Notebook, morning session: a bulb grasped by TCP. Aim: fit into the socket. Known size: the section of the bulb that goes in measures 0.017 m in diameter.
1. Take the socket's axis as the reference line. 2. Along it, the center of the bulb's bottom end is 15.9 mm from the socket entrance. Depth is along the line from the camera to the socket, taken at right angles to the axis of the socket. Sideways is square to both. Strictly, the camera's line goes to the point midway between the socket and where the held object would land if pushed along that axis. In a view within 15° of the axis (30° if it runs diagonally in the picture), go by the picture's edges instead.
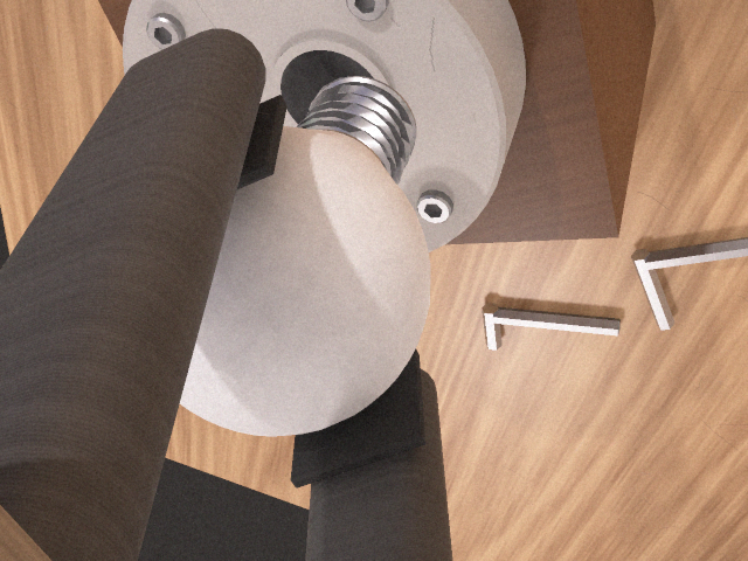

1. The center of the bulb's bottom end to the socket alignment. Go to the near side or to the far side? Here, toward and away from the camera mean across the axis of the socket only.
far side

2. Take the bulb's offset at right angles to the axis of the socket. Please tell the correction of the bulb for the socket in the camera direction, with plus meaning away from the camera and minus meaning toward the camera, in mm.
+11.7 mm

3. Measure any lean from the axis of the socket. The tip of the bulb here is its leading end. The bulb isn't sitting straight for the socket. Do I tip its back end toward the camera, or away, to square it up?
Away

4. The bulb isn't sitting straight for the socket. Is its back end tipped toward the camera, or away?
Toward

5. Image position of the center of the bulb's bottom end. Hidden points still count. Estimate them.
(364, 124)

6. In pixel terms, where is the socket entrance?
(331, 98)

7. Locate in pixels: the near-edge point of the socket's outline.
(352, 59)

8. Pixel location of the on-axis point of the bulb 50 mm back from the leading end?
(242, 344)

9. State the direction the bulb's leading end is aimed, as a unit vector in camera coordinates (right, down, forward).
[0.26, -0.61, 0.75]

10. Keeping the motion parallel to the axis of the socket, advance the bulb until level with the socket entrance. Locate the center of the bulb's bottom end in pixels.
(393, 69)
